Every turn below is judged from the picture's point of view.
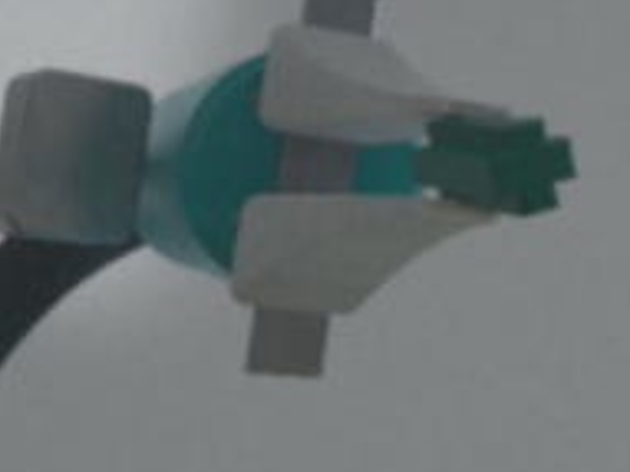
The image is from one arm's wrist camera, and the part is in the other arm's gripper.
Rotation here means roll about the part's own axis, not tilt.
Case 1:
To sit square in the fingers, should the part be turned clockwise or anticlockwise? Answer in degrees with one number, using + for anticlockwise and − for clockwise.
-21.6
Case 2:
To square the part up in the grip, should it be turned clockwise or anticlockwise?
Clockwise
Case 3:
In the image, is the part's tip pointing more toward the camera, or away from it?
Toward
